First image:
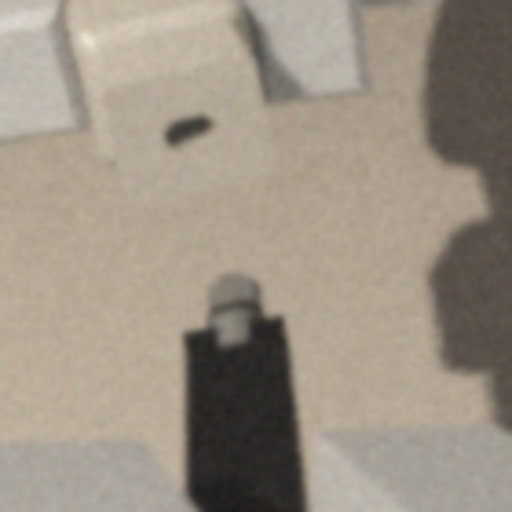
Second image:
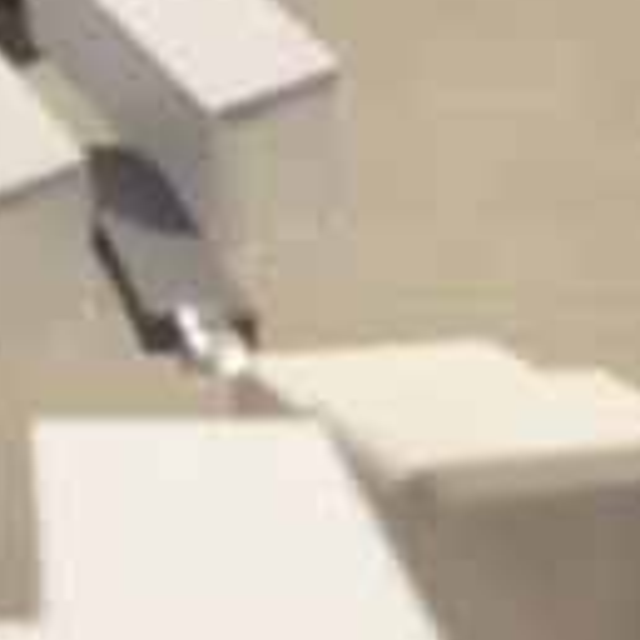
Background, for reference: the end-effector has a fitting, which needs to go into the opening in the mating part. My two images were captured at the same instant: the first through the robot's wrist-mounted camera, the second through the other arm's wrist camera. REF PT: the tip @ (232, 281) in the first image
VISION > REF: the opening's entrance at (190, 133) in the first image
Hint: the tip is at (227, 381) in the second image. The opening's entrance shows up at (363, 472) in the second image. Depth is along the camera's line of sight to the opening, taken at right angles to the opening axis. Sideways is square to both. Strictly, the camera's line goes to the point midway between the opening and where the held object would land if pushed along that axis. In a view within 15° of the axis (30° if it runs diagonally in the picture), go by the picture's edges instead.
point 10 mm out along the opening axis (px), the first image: (208, 180)
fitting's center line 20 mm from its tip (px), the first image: (241, 415)
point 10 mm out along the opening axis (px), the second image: (297, 420)
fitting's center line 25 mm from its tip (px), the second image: (164, 269)
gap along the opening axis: 25 mm
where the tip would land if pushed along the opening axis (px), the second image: (375, 500)
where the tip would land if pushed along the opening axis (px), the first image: (185, 150)
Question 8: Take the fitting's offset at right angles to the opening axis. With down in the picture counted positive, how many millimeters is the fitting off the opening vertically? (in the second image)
1 mm
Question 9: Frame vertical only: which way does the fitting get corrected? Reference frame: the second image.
Toward the top
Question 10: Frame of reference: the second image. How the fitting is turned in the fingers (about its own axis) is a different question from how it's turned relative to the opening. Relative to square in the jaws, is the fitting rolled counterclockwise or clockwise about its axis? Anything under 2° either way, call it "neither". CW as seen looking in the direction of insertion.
counterclockwise
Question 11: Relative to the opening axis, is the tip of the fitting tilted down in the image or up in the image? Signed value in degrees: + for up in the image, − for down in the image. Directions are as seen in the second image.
-9
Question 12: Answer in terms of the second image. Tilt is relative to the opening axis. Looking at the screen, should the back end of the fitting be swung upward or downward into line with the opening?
downward
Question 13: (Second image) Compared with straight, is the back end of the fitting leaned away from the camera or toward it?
Away from the camera
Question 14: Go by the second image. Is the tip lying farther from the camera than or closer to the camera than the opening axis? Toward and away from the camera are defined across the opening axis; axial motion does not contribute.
farther
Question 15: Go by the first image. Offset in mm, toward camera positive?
-2 mm
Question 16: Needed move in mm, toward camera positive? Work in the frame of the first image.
2 mm
